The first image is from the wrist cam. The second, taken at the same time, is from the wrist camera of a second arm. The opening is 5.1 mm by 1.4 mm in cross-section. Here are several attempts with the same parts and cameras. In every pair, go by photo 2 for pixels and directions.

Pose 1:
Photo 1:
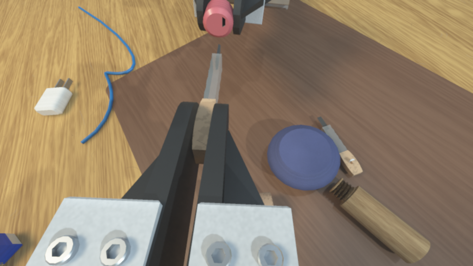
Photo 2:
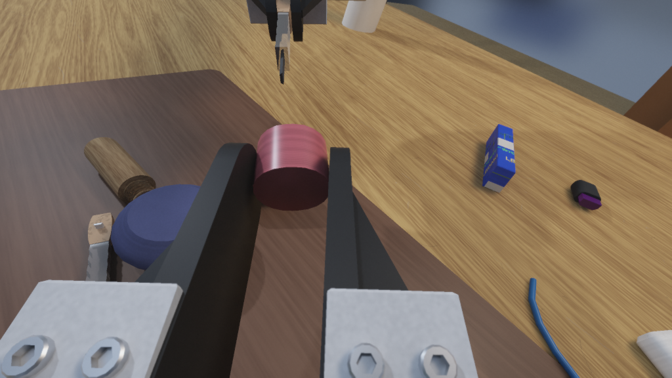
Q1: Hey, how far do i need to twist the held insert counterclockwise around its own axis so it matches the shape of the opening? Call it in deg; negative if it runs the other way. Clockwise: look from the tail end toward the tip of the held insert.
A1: 0
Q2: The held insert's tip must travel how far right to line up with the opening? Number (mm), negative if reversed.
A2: 0.0
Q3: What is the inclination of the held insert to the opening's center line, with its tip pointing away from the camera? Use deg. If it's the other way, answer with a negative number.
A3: 0
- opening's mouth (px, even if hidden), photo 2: [278, 139]
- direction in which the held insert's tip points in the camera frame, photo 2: [0.09, 0.80, -0.59]

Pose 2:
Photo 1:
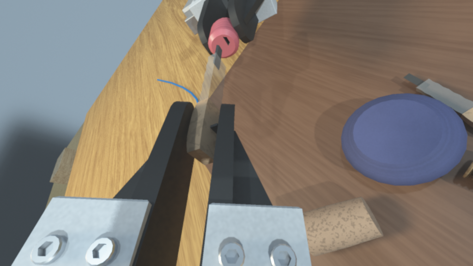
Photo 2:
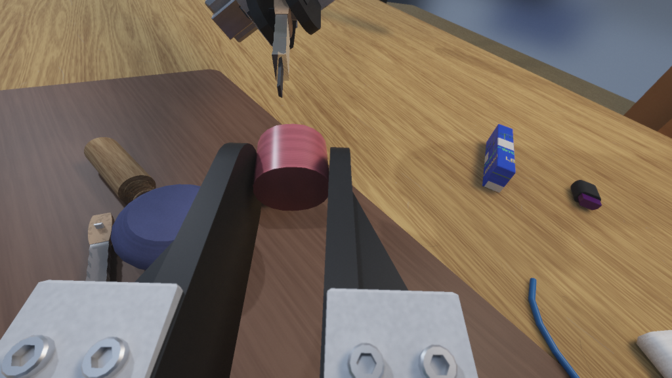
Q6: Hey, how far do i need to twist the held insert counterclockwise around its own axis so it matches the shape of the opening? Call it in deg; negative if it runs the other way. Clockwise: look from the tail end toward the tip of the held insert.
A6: 1
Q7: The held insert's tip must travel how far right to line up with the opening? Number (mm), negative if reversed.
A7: 0.4
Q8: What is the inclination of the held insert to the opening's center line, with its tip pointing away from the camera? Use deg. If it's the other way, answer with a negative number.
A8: 0
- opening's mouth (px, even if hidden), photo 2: [278, 139]
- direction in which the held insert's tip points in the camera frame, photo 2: [0.09, 0.80, -0.59]

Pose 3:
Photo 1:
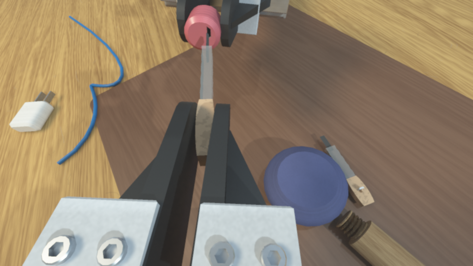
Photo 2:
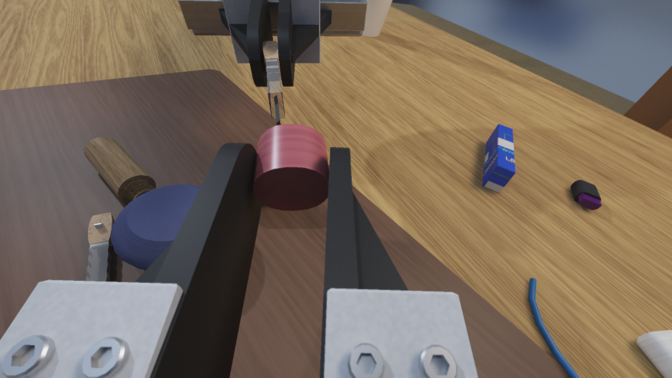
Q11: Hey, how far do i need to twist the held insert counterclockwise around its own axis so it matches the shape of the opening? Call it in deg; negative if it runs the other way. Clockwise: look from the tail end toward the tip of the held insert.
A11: 0
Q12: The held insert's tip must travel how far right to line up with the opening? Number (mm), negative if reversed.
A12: 0.1
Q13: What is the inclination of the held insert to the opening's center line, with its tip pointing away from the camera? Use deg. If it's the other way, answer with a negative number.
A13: -10
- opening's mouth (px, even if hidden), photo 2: [278, 139]
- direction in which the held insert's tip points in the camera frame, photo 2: [0.20, 0.69, -0.70]

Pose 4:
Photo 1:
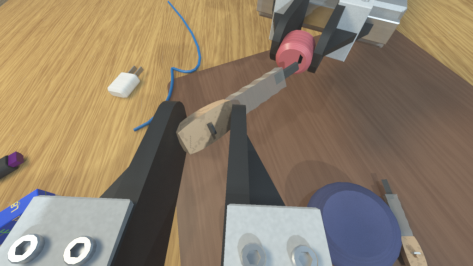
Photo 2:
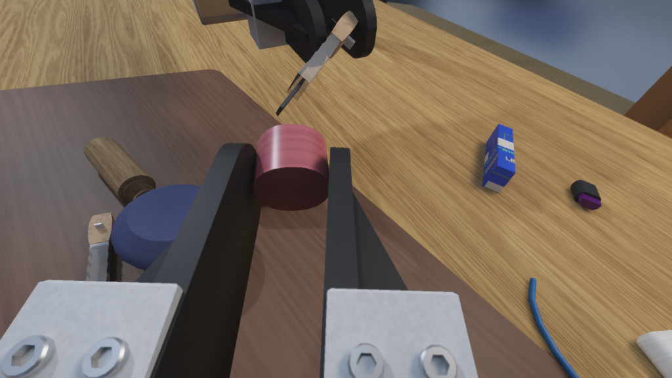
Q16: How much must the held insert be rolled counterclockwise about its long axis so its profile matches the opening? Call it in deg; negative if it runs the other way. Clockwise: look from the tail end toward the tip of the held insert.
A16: -31
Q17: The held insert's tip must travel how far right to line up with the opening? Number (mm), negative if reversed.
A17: 0.3
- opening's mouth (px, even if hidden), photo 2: [278, 139]
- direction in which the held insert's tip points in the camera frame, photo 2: [-0.33, 0.74, -0.59]

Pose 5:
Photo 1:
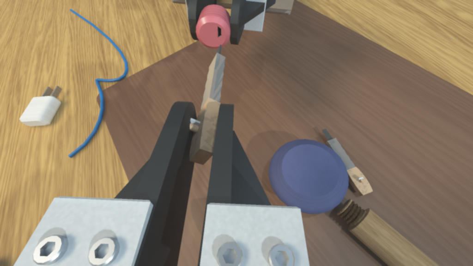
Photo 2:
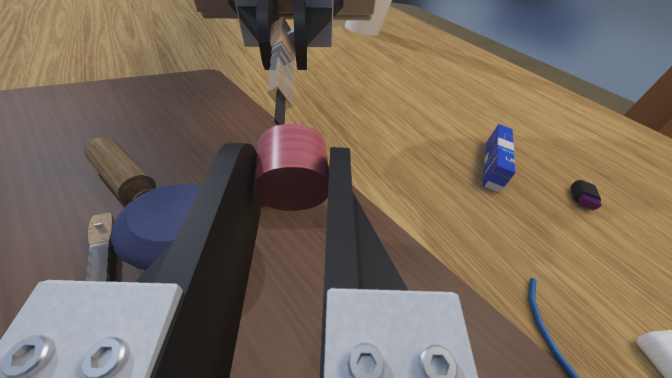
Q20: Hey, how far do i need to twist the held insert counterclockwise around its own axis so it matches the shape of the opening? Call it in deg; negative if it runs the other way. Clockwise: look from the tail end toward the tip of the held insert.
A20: 28
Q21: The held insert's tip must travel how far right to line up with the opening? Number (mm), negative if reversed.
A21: 0.2
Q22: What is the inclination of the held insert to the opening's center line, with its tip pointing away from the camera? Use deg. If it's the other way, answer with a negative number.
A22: 0
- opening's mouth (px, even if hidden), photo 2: [278, 139]
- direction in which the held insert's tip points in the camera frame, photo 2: [0.09, 0.80, -0.59]

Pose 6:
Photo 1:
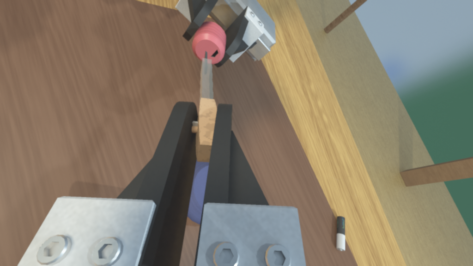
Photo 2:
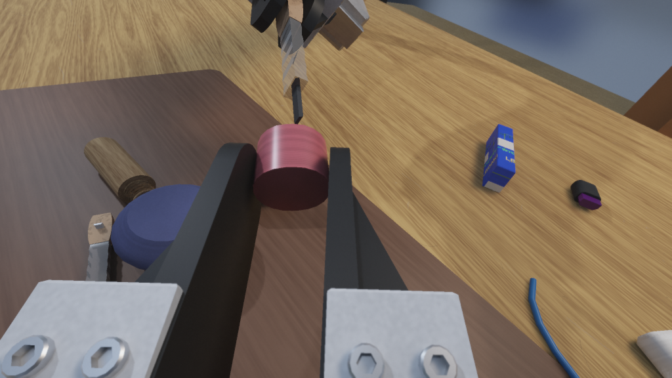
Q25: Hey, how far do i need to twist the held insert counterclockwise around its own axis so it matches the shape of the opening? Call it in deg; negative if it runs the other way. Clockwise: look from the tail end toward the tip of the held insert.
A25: -29
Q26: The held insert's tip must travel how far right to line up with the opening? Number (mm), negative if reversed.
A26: -5.1
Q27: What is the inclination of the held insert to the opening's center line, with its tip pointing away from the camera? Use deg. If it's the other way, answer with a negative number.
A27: 8
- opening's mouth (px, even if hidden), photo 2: [278, 139]
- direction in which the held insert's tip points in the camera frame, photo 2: [0.13, 0.88, -0.46]
